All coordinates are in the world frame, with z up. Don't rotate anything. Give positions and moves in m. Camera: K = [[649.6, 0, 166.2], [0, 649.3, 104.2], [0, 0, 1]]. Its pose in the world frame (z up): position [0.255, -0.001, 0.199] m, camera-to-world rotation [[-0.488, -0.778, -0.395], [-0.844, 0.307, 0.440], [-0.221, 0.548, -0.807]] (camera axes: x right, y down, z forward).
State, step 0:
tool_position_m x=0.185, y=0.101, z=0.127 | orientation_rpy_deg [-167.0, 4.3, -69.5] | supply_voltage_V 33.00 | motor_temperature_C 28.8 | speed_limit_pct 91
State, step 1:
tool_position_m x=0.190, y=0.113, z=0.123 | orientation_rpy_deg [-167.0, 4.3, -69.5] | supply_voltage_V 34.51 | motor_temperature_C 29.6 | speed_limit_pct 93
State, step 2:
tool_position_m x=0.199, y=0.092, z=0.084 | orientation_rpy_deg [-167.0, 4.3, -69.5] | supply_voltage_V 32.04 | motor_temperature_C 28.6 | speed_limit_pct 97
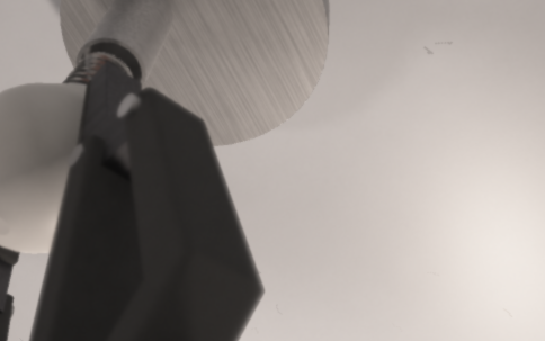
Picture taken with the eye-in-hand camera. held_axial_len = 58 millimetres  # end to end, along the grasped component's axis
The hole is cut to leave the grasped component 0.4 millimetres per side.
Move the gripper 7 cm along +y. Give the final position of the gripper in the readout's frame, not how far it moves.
x=0.199, y=0.162, z=0.084
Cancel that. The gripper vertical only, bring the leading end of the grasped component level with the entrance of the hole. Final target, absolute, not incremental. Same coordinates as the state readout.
x=0.199, y=0.092, z=0.081
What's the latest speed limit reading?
97%
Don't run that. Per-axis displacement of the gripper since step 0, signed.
x=0.014, y=-0.009, z=-0.043
